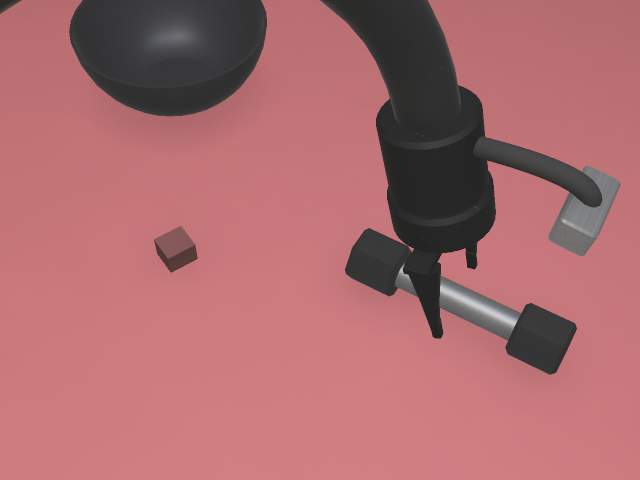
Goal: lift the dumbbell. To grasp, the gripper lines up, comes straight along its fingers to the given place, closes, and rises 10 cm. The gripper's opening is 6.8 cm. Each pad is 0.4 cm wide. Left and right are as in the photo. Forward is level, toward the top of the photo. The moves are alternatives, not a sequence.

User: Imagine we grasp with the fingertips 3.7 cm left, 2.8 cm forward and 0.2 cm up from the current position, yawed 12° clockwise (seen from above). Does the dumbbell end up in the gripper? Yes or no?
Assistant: No

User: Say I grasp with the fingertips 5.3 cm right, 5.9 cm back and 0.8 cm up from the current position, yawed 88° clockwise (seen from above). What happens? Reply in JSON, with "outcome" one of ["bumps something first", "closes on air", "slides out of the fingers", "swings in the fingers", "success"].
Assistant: {"outcome": "closes on air"}

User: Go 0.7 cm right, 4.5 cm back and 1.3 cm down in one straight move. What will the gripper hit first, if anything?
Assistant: The dumbbell

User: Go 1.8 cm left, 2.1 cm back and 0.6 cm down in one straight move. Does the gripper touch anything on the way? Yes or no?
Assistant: Yes
